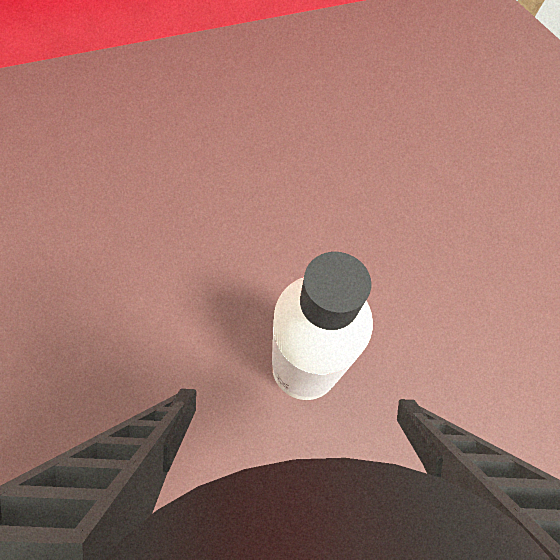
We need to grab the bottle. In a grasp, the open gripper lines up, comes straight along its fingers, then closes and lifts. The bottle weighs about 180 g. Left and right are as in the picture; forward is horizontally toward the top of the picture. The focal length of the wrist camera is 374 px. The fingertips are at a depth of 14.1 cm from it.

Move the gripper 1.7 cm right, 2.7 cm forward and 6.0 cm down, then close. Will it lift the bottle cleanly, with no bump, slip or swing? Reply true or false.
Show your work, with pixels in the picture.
Open fingertips: [250, 365] and [387, 372]
Their height above the table: 7.8 cm
Way in: clear.
The fingers overlap it by 1.3 cm from their tips.
They only catch its edge, so the first finger pushes it aside.
Answer: false

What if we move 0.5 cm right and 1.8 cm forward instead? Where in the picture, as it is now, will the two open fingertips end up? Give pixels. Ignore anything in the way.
[214, 352] and [403, 362]

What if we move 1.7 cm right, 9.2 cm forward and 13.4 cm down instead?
[257, 307] and [351, 312]
